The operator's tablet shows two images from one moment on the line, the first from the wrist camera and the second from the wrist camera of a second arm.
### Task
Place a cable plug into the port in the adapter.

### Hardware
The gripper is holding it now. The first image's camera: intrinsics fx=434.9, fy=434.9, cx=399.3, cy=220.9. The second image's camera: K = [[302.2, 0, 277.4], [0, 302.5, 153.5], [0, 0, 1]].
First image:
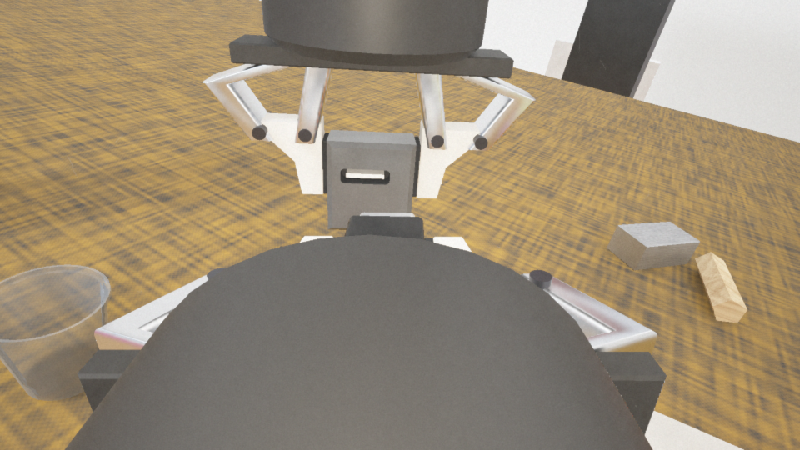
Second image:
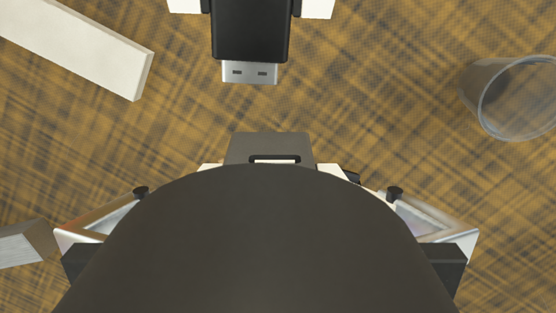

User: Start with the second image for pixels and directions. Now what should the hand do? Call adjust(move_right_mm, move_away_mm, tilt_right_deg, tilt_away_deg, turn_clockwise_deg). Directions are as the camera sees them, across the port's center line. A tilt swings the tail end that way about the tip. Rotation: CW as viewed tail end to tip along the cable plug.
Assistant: adjust(7.0, -4.6, -4, -1, 3)
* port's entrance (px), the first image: [365, 176]
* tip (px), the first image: [387, 219]
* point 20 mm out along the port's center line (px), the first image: [363, 200]
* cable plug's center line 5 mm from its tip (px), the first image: [386, 227]
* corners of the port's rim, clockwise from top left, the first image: [340, 168], [390, 170], [389, 184], [340, 183]
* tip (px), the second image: [249, 81]
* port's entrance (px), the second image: [274, 159]
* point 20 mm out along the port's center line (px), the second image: [274, 99]
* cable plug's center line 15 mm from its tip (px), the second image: [251, 27]
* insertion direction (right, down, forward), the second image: [0.00, 0.86, 0.51]
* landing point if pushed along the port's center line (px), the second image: [253, 152]
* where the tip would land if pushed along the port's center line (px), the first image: [385, 189]
